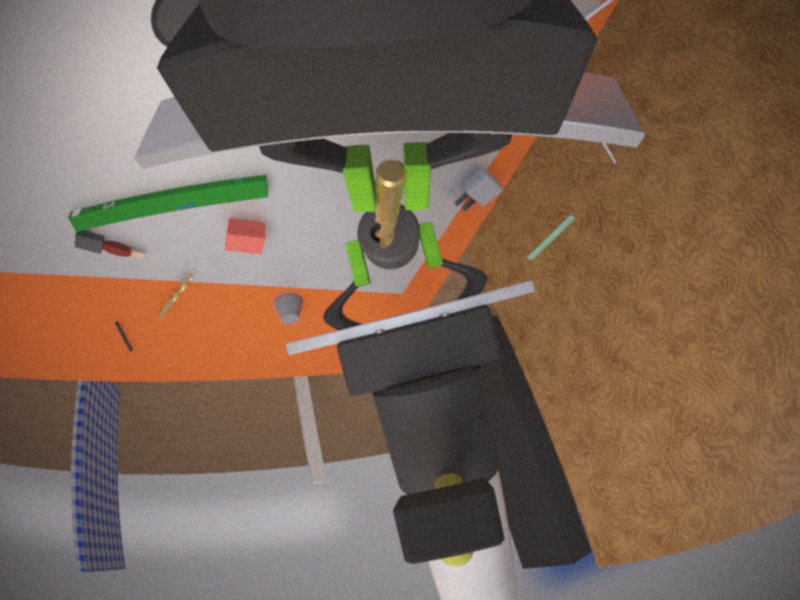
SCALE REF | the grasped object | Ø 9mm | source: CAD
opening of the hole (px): (380, 232)
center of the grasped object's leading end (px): (384, 240)
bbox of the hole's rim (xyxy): [370, 222, 390, 242]
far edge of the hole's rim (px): (377, 223)
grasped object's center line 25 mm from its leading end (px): (385, 226)
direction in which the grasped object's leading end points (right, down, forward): [-0.07, 0.09, 0.99]
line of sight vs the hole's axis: 16 degrees
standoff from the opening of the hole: 0.4 mm
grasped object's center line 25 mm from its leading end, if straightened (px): (380, 226)
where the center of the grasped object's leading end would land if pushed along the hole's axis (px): (384, 240)
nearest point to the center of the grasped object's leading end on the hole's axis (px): (380, 232)
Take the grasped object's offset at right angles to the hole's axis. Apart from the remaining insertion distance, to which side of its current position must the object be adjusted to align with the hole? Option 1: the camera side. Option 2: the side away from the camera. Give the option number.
2
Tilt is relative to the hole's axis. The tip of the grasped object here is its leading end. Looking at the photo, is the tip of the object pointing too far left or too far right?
It's pointing too far left.
